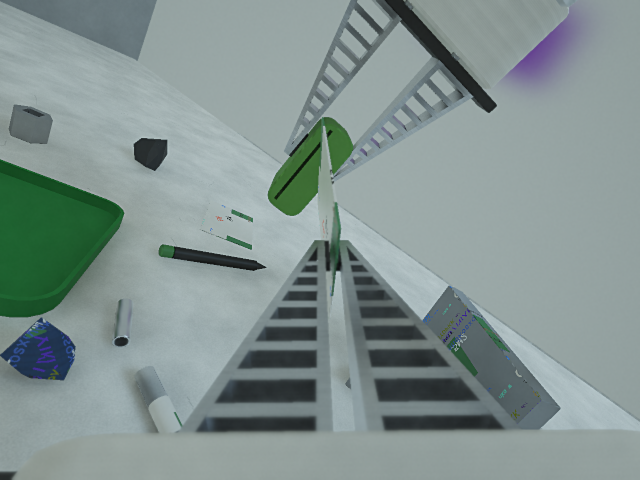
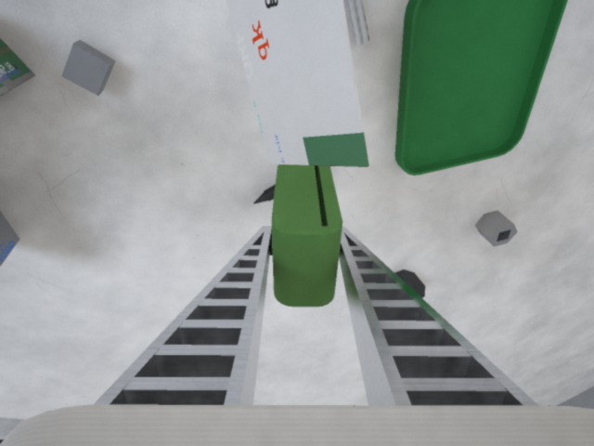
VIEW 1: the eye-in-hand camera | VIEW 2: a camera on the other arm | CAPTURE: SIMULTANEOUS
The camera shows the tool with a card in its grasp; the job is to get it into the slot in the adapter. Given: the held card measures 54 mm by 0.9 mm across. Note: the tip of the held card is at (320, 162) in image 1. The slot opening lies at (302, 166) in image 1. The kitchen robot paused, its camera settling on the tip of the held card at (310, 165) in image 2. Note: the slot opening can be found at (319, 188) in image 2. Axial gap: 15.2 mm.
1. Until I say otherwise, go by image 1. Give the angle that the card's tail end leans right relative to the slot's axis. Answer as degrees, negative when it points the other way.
3.3
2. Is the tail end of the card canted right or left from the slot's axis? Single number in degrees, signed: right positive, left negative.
3.3
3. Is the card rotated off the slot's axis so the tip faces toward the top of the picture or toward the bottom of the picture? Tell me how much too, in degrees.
Up, 18.2°
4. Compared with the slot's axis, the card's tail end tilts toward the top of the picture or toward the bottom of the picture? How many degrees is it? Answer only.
Down, 18.2°
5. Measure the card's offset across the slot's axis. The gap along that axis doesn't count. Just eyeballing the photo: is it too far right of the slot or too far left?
It's too far right.
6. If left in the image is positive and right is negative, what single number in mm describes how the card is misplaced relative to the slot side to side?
-11.0 mm
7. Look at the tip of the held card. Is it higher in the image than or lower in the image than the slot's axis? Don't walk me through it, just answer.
Higher
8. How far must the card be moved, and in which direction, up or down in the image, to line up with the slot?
5.6 mm down
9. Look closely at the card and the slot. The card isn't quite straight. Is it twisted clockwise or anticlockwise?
anticlockwise
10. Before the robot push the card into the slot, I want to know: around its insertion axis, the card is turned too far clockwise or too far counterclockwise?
Too far counterclockwise
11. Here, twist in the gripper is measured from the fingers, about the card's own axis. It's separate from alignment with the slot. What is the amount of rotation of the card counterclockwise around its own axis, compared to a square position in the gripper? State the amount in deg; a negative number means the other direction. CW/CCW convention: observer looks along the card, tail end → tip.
-3.0
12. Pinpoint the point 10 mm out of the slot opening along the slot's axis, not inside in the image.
(301, 170)
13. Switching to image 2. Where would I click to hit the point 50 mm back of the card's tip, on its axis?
(274, 4)
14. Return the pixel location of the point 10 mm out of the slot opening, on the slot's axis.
(321, 166)
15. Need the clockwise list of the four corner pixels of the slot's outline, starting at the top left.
(313, 162), (318, 162), (327, 225), (321, 225)
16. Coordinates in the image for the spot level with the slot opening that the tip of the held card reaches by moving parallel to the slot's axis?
(309, 202)
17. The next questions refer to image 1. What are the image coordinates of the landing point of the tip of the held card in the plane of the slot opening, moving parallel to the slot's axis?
(320, 156)
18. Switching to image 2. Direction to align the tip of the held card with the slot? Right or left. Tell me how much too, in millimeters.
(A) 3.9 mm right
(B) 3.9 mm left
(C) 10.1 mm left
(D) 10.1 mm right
A
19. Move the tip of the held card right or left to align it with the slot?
Right
